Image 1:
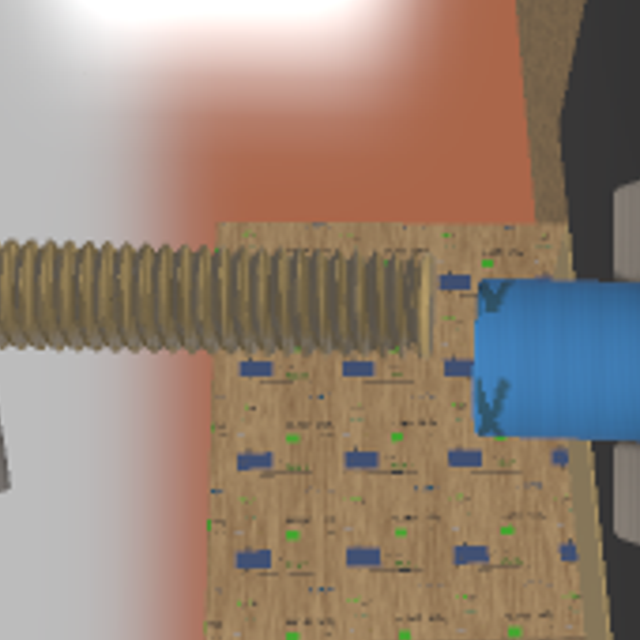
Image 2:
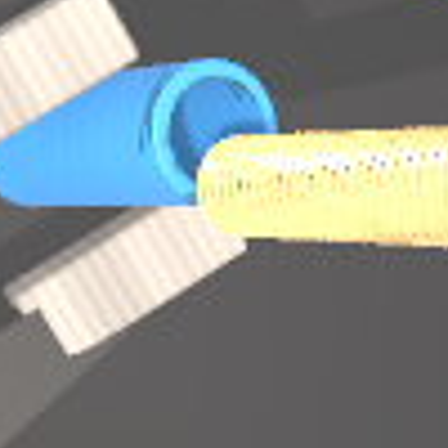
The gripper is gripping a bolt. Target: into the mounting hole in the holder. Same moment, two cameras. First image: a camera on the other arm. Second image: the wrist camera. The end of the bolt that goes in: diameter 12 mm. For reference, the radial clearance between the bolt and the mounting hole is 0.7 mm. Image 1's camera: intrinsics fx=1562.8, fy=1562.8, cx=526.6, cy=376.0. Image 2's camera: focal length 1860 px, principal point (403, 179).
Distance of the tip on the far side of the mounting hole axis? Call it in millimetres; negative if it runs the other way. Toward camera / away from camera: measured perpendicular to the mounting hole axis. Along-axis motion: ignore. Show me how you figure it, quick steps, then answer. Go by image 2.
Image 2: tip at (239, 185), mounting hole at (218, 132)
Image 1: tip at (432, 306), mounting hole at (477, 356)
Let g be the gap along the axis, d the offset away from image 2's camera, and s the offset downward in image 2
s ≈ 6.3 mm
In image 2 it looks 2.0 mm out along the axis: 0.54 g + 0.84 d - 0.02 s = 2.0
In image 1 it looks 5.0 mm out along the axis: 1.0 g - 0.04 d + 0.03 s = 5.0
Solving: g = 4.8 mm, d = -0.5 mm
Answer: -0.5
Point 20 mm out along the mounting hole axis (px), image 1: (294, 351)
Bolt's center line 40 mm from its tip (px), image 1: (55, 295)
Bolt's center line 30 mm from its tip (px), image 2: (392, 186)
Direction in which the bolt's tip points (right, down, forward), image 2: [-0.59, 0.00, 0.80]
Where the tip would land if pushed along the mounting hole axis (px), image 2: (216, 186)
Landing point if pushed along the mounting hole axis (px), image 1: (477, 307)
